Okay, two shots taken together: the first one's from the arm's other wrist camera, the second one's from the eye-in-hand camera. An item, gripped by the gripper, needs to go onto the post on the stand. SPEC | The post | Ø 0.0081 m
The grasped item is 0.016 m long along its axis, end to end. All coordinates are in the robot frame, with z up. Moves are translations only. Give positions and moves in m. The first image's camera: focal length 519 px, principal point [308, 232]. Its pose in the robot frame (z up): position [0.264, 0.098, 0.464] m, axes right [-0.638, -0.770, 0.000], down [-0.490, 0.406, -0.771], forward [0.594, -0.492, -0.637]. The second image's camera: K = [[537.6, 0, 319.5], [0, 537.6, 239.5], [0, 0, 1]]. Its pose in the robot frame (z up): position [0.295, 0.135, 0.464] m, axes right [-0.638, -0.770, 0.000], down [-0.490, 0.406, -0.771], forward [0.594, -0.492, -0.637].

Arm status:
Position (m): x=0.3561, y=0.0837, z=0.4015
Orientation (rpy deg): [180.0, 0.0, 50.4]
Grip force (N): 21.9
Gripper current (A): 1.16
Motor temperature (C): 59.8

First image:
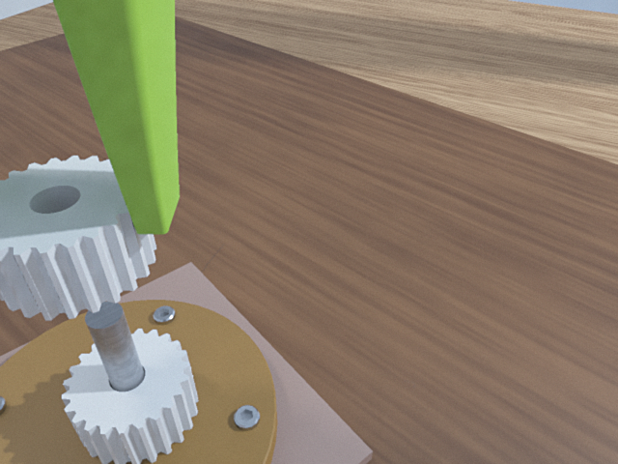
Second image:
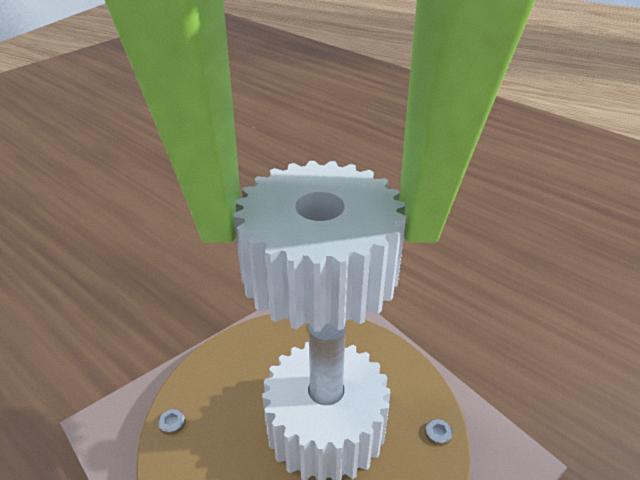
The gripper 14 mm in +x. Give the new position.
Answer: x=0.3701, y=0.0837, z=0.4015
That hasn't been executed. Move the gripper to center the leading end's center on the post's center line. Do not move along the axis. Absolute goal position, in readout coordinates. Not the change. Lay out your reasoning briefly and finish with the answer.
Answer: Now at x=0.3561, y=0.0837, z=0.4015
Move by x=-0.0017, y=-0.0006, z=0.0000
x: 0.3561 - 0.0017 = 0.3544
y: 0.0837 - 0.0006 = 0.0831
z: 0.4015 + 0.0000 = 0.4015
Answer: x=0.3544, y=0.0831, z=0.4015
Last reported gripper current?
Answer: 1.16 A
